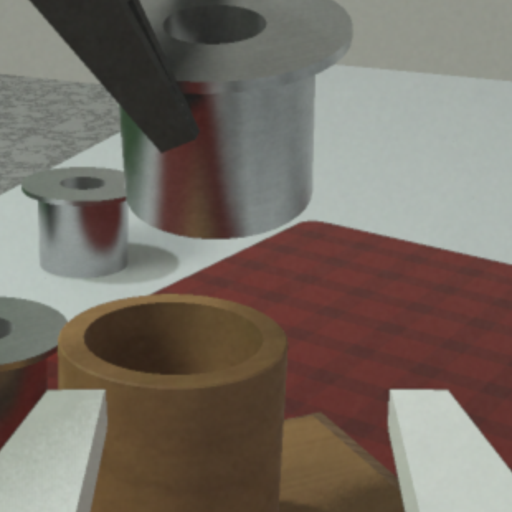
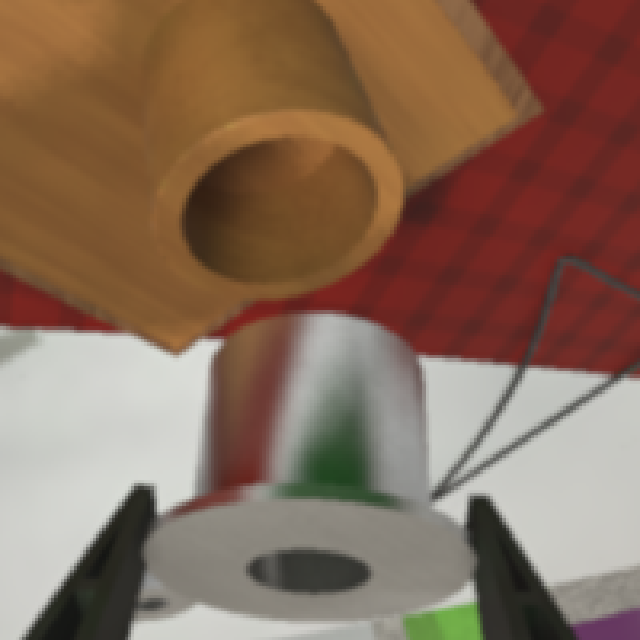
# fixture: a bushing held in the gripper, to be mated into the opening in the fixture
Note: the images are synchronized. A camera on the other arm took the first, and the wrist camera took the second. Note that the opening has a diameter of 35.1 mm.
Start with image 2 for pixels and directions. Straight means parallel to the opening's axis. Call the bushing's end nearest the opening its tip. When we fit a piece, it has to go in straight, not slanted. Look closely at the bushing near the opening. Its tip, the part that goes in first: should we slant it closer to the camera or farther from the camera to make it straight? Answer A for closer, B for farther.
A

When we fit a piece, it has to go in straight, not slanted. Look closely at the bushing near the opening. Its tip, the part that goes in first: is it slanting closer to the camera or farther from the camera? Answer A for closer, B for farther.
B

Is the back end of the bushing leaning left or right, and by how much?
Left, 14°

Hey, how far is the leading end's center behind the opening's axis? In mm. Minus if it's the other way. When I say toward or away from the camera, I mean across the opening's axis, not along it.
8

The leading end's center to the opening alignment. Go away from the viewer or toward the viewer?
Toward
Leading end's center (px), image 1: [219, 189]
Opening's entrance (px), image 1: [173, 335]
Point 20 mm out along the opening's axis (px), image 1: [175, 239]
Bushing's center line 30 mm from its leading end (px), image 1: [215, 37]
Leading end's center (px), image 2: [316, 382]
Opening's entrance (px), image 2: [281, 216]
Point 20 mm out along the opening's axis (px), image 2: [303, 299]
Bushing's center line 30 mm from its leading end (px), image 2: [309, 557]
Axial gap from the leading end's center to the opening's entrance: 31 mm
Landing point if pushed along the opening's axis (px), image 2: [281, 248]
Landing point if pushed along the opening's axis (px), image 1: [214, 340]
